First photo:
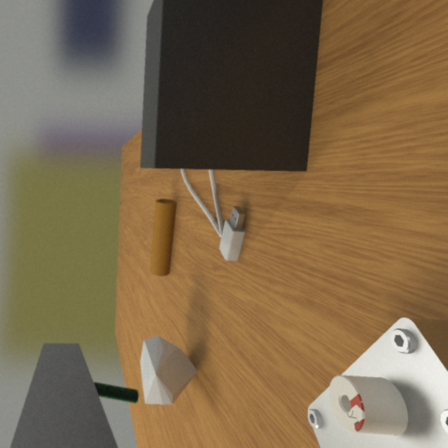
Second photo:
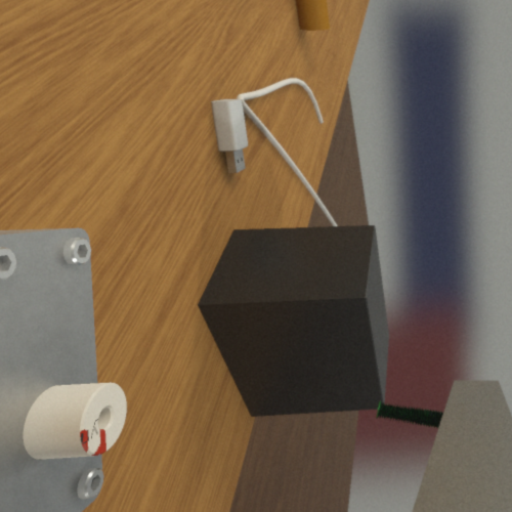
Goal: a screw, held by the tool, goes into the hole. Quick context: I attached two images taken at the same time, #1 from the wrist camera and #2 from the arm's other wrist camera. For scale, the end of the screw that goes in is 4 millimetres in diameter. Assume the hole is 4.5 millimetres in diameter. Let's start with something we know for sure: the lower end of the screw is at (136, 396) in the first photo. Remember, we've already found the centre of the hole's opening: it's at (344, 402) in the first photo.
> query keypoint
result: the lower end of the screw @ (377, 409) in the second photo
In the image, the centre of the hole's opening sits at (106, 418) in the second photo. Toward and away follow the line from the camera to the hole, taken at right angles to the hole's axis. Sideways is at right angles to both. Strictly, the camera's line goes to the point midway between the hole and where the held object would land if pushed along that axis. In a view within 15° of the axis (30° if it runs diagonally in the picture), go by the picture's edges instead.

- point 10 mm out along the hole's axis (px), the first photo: (308, 400)
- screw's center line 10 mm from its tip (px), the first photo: (104, 390)
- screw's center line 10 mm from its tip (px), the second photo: (420, 416)
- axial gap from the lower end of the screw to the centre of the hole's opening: 60.4 mm
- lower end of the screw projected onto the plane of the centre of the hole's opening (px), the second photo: (99, 426)
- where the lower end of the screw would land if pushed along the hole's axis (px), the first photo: (349, 410)
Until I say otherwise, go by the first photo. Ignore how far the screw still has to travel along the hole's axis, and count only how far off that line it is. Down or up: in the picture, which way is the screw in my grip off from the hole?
down
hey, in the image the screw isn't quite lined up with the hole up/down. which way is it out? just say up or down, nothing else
down
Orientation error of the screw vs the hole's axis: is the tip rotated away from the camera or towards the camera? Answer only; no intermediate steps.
away
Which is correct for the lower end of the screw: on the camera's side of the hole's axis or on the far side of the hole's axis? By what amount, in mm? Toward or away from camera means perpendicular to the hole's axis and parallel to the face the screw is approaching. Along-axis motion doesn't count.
camera's side, 1.6 mm
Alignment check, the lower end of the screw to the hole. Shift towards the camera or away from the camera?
away
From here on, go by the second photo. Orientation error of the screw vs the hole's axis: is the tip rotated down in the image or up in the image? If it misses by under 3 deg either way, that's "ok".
up
